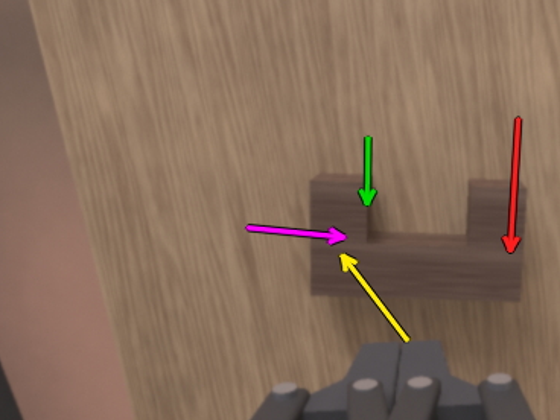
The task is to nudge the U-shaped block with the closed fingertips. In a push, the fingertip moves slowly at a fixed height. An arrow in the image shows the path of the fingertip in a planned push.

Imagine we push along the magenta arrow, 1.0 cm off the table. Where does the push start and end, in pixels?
From [248, 227] to [342, 237]

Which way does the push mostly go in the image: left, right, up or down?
right

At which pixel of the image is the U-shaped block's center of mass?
[418, 245]

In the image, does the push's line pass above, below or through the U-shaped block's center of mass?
Through it

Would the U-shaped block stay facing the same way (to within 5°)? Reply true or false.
true
